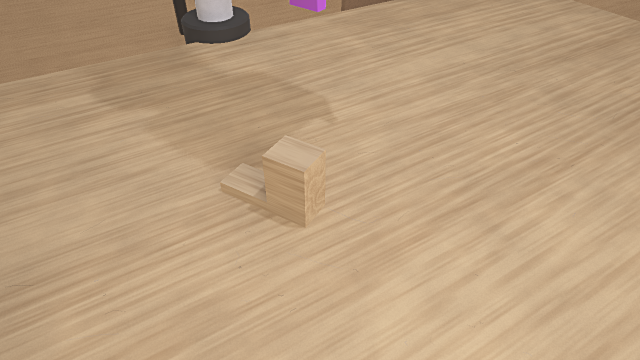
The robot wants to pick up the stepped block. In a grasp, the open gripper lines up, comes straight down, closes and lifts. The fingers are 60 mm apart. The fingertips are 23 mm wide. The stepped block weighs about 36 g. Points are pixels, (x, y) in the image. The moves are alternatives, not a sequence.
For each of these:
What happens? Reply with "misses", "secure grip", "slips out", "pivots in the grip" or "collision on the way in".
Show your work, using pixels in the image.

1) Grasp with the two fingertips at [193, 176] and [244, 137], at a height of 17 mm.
Way in: clear.
Between the pads: nothing. They close 47 mm to the side of it.
Answer: misses

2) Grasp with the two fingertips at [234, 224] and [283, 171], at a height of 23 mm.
Way in: a finger hits the stepped block at [280, 140].
Answer: collision on the way in
